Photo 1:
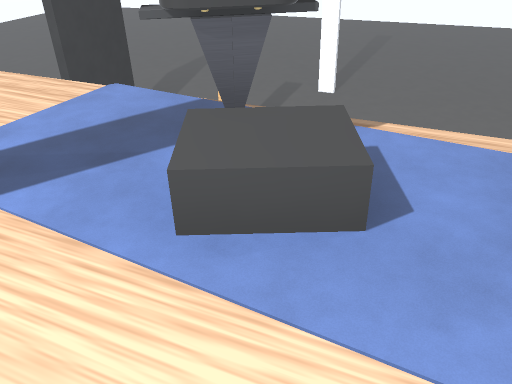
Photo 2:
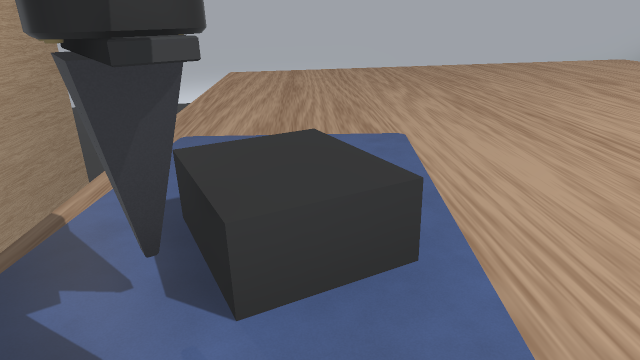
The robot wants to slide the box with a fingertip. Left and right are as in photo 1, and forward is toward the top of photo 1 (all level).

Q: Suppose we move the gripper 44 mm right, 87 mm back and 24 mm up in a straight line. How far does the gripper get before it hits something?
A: About 22 mm
